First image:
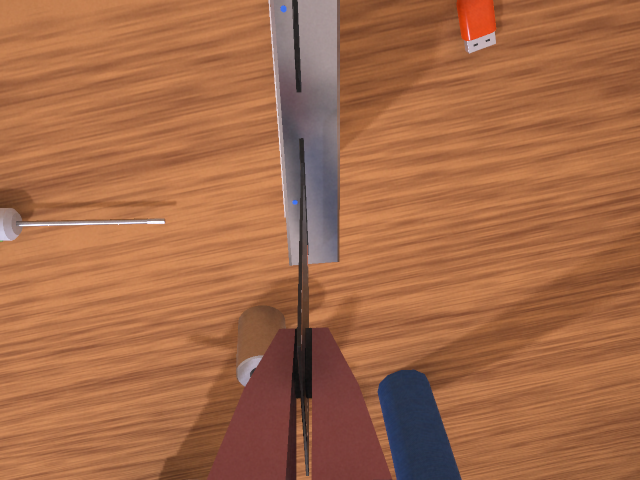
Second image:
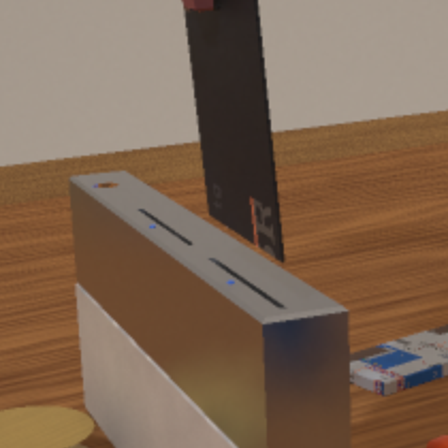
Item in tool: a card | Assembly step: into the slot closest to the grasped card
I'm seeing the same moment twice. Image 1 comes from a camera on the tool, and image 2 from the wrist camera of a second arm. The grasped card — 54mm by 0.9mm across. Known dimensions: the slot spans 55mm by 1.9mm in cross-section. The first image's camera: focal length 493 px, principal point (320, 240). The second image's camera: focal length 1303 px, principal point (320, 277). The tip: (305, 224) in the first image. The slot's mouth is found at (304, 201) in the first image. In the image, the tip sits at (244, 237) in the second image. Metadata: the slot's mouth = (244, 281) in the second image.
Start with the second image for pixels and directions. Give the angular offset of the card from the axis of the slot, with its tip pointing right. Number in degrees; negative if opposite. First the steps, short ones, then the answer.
Tip at (244, 237)
50 mm back along its center line: (222, 44)
If it were straight, that would be at (236, 42)
The difference has a component of 13.6 px left
At about 4.04 px/mm, that's 13.6 / 4.04 = 3.4 mm
Its rear end leans asin(3.4 / 50) = 4° that way, so its tip points right
Answer: 4
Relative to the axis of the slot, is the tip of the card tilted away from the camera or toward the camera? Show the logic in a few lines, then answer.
If it were straight, the card would be seen about 76° from end-on
It's seen about 74° from end-on
Its rear end leans 76 - 74 = 2° toward the camera, so its tip points away from the camera
Answer: Away
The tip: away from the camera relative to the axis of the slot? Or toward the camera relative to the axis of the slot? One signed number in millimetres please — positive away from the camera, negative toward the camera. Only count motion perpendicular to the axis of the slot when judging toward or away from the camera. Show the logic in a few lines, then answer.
The second image: tip at (244, 237), slot at (244, 281)
The first image: tip at (305, 224), slot at (304, 201)
Let g be the gap along the axis, d the offset away from the second image's camera, and s the offset to the right in the second image
s ≈ 0.5 mm
In the second image it looks 11.3 mm out along the axis: 0.96 g + 0.27 d = 11.3
In the first image it looks 9.1 mm out along the axis: 0.51 g - 0.78 d + 0.35 s = 9.1
Solving: g = 12.7 mm, d = -3.2 mm
Answer: -3.2
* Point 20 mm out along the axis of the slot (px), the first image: (307, 228)
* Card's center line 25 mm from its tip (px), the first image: (304, 265)
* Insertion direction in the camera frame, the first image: [-0.10, -0.57, 0.81]
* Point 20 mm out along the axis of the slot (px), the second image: (241, 207)
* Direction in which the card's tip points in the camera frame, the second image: [0.09, 0.95, 0.31]
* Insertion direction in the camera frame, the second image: [0.03, 0.96, 0.27]
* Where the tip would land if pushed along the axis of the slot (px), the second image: (246, 284)
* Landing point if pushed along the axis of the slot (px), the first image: (302, 208)
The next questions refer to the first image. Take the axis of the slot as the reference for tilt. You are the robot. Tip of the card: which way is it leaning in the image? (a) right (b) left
a
